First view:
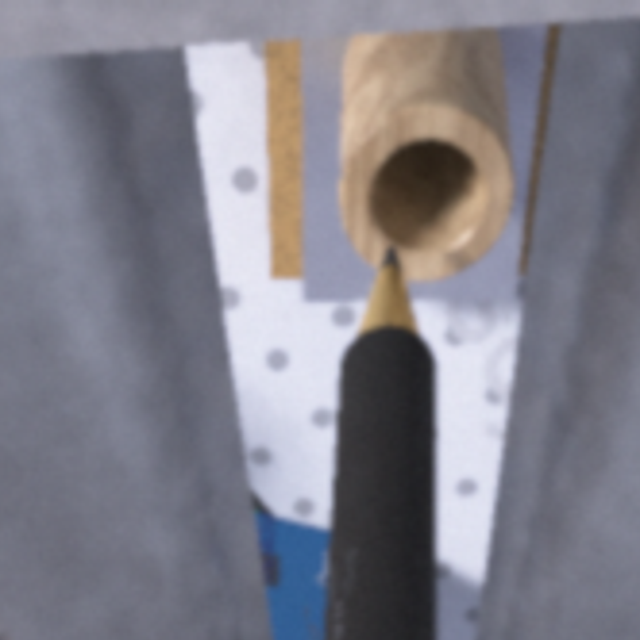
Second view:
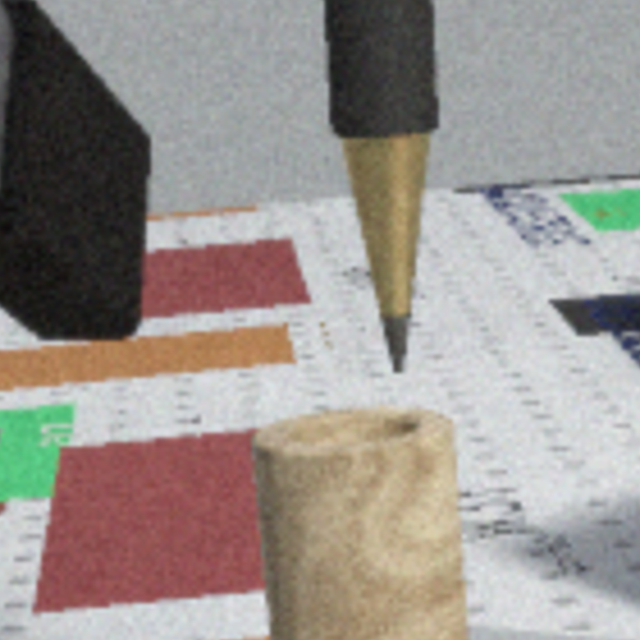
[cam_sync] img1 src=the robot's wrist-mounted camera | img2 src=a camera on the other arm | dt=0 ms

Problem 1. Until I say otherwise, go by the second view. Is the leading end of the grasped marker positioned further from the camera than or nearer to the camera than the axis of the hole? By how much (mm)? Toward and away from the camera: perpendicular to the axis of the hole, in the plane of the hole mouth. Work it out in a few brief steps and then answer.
The second view: leading end at x=398, y=372, hole at x=352, y=428
The first view: leading end at x=391, y=250, hole at x=426, y=199
Let g be the gap along the axis, d the offset away from the second view's camera, and s the offset to the right in the second view
s ≈ 6.1 mm
In the second view it looks 6.2 mm out along the axis: 0.98 g + 0.22 d = 6.2
In the first view it looks 5.8 mm out along the axis: 0.46 g + 0.8 d + 0.38 s = 5.8
Solving: g = 6.1 mm, d = 0.8 mm
So: 0.8 mm further
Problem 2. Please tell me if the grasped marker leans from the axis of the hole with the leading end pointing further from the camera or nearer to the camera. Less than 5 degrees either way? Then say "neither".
neither
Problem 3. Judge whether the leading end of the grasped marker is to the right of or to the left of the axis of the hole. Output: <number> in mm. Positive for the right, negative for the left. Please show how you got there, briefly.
Leading end at x=398, y=372, hole at x=352, y=428
Gap along the axis ≈ 6.2 mm
Pushed straight in, it lands at x=402, y=423
Its miss has a component of 50.8 px to the right
Scale that way ≈ 8.33 px/mm
Offset = 50.8 / 8.33 = 6.1 mm
So: 6.1
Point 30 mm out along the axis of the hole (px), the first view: x=430, y=321
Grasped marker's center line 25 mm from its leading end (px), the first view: x=388, y=353
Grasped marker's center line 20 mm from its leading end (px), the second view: x=389, y=205
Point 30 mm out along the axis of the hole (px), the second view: x=332, y=178
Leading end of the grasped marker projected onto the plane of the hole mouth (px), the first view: x=390, y=226
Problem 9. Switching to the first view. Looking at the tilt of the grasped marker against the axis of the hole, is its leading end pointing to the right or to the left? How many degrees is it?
1 degree right
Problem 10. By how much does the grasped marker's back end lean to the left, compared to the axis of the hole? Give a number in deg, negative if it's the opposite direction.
1
